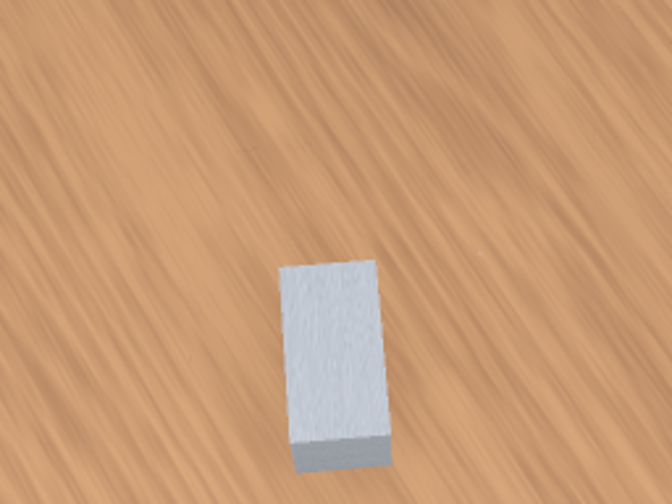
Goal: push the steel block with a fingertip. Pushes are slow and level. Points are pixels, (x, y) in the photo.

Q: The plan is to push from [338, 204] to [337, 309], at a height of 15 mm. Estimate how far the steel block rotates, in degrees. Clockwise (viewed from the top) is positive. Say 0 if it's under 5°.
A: 0

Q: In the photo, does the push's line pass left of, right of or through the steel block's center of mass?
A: Through it

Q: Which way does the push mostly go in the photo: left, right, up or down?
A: down
